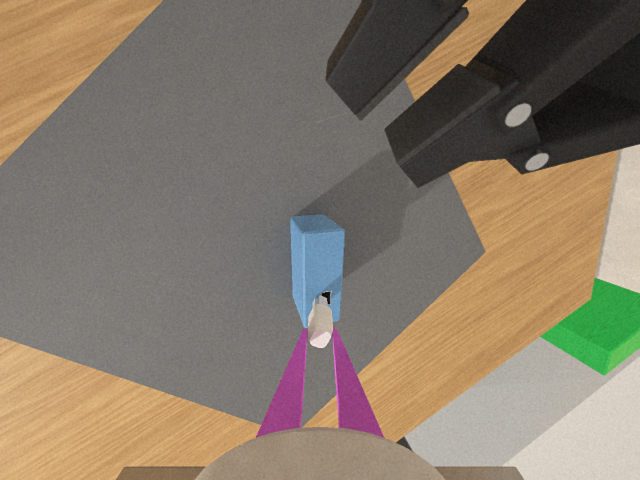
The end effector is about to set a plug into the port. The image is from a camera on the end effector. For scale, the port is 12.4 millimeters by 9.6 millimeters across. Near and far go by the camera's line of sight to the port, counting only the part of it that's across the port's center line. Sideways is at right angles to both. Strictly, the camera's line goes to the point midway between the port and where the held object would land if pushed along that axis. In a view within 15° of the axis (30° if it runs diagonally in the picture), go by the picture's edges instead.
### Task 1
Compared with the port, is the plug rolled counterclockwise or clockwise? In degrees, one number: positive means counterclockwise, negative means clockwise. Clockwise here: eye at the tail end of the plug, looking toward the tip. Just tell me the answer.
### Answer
-24
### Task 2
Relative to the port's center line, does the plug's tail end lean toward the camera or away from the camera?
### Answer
toward
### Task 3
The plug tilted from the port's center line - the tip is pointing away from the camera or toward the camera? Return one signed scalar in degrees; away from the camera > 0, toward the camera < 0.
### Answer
11
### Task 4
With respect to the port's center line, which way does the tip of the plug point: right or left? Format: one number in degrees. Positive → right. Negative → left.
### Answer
15
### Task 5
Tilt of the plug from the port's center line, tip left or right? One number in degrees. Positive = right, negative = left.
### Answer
15
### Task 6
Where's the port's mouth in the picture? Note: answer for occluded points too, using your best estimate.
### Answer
[326, 298]
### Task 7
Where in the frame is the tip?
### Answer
[320, 302]
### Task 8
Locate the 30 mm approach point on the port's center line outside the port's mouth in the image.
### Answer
[340, 323]
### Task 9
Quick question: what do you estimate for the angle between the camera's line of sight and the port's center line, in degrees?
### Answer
40 degrees
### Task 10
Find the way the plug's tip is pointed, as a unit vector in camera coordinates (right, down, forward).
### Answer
[0.00, -0.31, 0.95]
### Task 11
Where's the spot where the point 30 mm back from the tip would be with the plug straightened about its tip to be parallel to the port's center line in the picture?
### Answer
[334, 328]
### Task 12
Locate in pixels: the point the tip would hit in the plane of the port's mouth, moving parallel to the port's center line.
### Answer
[319, 300]
